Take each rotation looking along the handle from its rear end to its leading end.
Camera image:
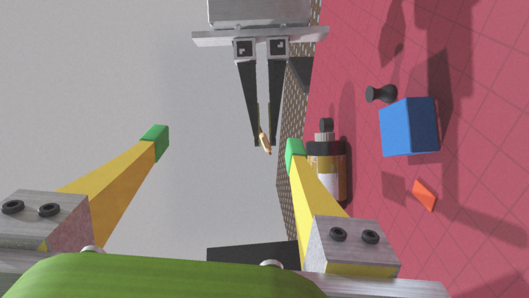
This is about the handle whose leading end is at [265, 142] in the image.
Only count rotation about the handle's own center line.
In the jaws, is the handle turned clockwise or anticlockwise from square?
clockwise
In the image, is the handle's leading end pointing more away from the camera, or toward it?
toward
